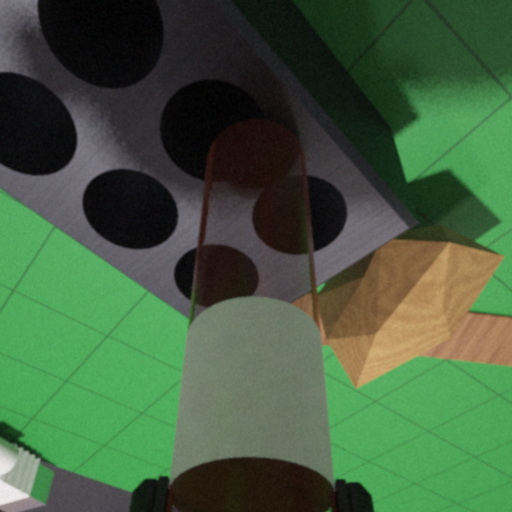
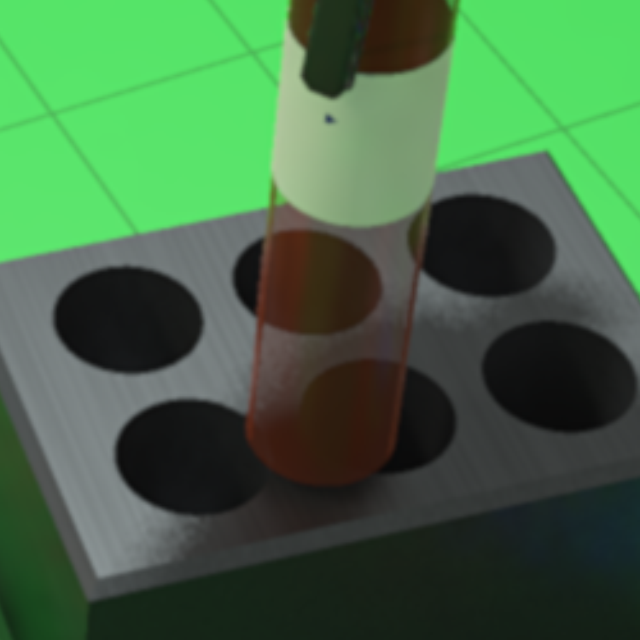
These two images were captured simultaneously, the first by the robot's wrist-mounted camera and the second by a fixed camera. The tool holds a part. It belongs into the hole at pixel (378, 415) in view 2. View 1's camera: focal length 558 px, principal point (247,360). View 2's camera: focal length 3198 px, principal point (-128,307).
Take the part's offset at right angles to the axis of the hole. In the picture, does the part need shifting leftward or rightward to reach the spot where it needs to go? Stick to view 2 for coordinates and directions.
It needs shifting rightward.

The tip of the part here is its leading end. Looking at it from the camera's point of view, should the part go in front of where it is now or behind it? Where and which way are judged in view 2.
behind

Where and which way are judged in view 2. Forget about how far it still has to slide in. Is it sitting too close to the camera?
Yes

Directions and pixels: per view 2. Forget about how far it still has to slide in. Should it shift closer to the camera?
No
